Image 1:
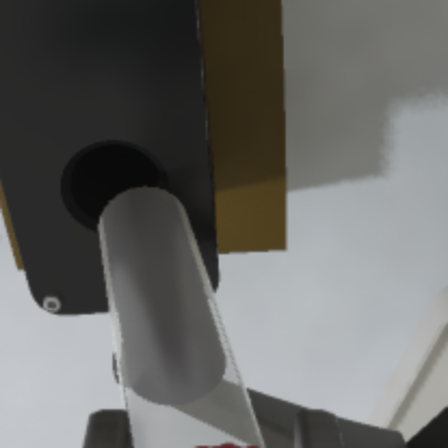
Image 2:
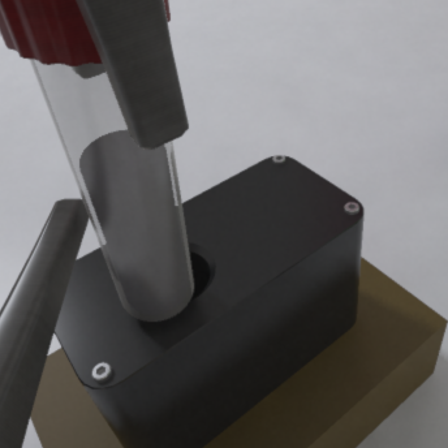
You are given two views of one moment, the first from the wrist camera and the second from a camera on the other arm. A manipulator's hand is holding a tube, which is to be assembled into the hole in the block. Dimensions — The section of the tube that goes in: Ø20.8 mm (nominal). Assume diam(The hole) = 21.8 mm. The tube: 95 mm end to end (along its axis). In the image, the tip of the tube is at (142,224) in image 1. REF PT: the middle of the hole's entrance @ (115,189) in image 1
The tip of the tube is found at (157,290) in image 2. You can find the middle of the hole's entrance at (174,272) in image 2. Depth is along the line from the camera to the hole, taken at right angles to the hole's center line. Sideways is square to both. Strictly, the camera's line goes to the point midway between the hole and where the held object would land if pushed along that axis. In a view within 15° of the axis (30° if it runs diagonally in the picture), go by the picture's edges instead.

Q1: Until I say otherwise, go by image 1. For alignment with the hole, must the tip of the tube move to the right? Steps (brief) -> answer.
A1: Leading end at (142,224), hole at (115,189)
Gap along the axis ≈ 3.6 mm
Pushed straight in, it lands at (143,216)
Its miss has a component of 32.5 px to the right
Scale that way ≈ 4.25 px/mm
Offset = 32.5 / 4.25 = 7.6 mm
Answer: no
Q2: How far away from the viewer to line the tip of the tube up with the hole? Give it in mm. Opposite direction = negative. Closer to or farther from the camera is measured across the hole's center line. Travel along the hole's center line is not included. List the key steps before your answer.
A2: Image 1: leading end at (142,224), hole at (115,189)
Image 2: leading end at (157,290), hole at (174,272)
Let g be the gap along the axis, d the offset away from image 1's camera, and s the offset to the right in image 1
s ≈ 7.6 mm
In image 1 it looks 6.8 mm out along the axis: 0.48 g + 0.88 d - 0.04 s = 6.8
In image 2 it looks -3.3 mm out along the axis: 0.68 g - 0.03 d - 0.73 s = -3.3
Solving: g = 3.6 mm, d = 6.1 mm
Answer: -6.1
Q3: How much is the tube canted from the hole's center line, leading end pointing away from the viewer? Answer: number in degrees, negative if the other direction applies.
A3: 3
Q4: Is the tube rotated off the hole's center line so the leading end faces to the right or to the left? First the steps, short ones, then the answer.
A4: Leading end at (142,224)
50 mm back along its center line: (175,360)
If it were straight, that would be at (127,368)
The difference has a component of 46.3 px to the right
At about 5.58 px/mm, that's 46.3 / 5.58 = 8.3 mm
Its rear end leans asin(8.3 / 50) = 10° that way, so its leading end points to the left
Answer: left
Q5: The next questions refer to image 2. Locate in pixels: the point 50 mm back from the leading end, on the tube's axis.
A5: (125,166)
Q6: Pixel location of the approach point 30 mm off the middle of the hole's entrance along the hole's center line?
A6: (151,198)
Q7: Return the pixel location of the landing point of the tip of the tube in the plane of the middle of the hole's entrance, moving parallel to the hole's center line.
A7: (160,297)
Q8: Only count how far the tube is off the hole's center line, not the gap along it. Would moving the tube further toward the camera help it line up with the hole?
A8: No
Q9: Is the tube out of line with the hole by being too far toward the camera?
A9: Yes
